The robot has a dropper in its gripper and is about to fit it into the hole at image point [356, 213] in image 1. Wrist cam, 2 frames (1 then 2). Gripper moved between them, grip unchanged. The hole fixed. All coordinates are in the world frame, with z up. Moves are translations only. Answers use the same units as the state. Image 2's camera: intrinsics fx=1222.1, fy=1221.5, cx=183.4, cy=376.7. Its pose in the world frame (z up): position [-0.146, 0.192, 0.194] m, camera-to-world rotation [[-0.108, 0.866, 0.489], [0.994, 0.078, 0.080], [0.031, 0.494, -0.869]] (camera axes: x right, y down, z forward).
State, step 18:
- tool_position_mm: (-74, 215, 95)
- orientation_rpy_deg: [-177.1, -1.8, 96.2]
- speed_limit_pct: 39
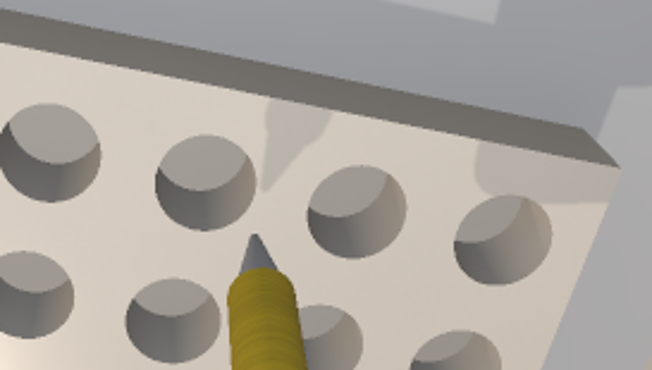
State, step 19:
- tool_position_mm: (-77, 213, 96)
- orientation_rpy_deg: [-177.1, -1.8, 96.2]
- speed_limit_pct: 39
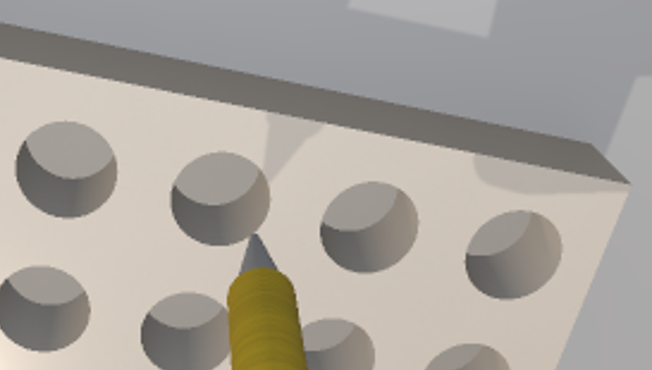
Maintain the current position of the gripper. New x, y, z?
(-77, 213, 96)
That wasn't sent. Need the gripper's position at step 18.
(-74, 215, 95)
